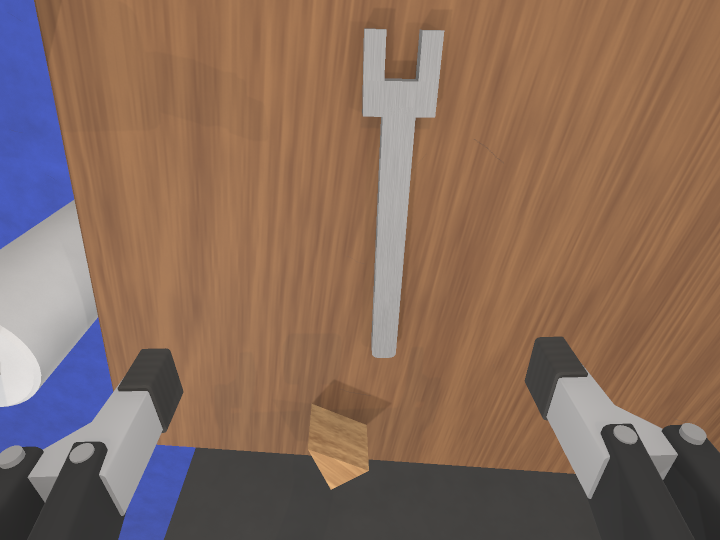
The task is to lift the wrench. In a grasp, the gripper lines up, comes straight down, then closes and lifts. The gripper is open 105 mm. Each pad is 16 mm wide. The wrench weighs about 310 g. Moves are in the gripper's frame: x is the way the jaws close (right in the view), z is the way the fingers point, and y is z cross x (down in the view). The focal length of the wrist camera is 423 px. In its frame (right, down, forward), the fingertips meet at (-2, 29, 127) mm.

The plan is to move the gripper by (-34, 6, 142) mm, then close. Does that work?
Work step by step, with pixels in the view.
Open fingertips: (204, 208) and (381, 204)
Their height above the table: 2 mm
Way in: a finger hits the wrench at (395, 222).
Answer: No.
